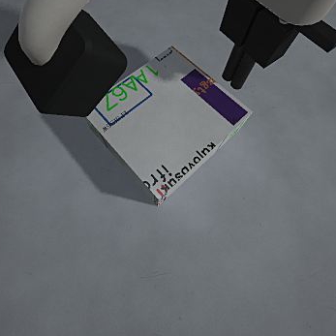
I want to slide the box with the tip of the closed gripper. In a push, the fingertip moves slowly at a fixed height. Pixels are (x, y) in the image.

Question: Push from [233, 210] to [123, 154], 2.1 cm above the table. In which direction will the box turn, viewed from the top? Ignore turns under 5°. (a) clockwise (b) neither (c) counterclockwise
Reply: a
